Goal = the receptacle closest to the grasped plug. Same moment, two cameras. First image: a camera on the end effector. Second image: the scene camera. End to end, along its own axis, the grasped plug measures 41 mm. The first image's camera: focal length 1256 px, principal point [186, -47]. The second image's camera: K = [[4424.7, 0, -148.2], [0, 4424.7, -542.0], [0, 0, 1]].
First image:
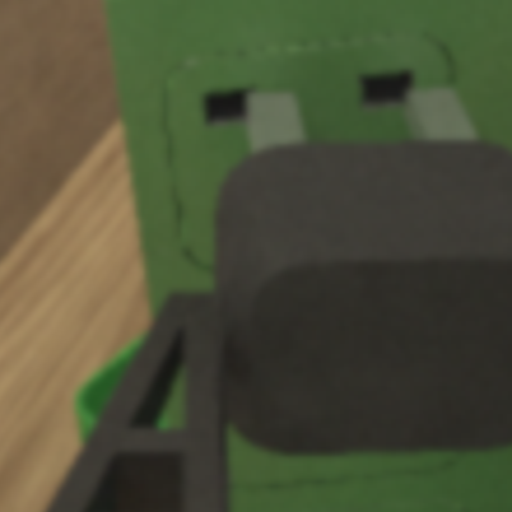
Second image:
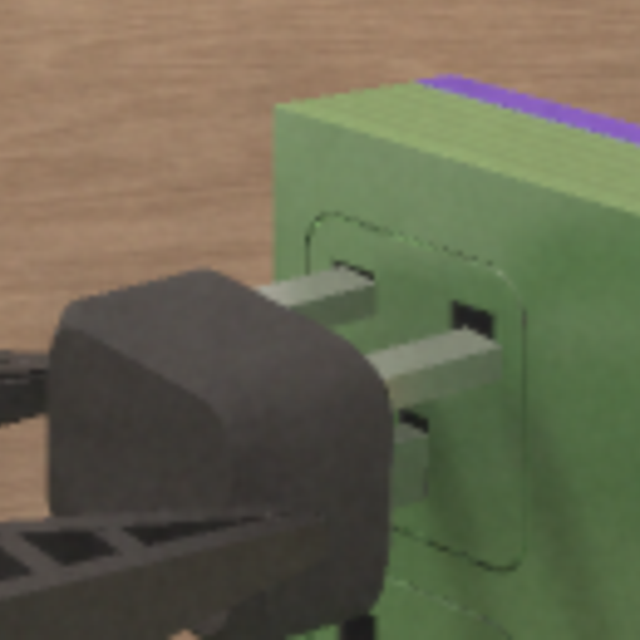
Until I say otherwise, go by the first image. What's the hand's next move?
Tilt the grasped plug's rear end 3° to the near side, pivoting on its leading end. Twist it 6° counterclockwise, as seen from its rear end. Shift the grasped plug 4.2 mm left. Then guide it straight in.
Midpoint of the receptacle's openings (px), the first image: [314, 157]
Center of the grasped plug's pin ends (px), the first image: [345, 161]
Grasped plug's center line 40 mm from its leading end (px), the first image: [402, 357]
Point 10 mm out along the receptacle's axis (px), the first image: [322, 195]
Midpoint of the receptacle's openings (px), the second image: [412, 389]
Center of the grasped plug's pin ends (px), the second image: [421, 398]
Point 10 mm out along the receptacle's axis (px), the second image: [344, 403]
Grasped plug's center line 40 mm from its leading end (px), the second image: [140, 477]
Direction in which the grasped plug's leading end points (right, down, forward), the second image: [0.84, -0.10, 0.53]
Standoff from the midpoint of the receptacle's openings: 2.2 mm
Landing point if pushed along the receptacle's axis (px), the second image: [435, 395]
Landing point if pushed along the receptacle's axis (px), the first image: [343, 153]
